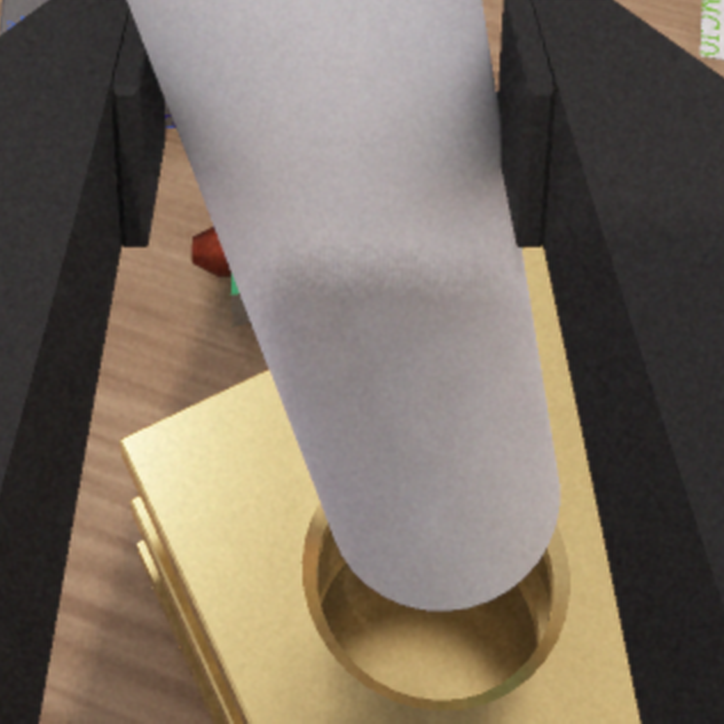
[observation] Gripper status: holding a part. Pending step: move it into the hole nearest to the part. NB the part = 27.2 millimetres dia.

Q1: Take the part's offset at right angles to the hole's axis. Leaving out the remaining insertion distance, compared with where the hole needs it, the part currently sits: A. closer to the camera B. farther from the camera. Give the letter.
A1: A
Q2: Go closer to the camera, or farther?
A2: Farther.
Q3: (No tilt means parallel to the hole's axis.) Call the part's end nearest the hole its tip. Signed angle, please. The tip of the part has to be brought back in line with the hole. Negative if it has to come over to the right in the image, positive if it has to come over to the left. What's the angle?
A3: 11°
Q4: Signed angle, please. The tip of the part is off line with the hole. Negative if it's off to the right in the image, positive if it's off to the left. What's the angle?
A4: -11°
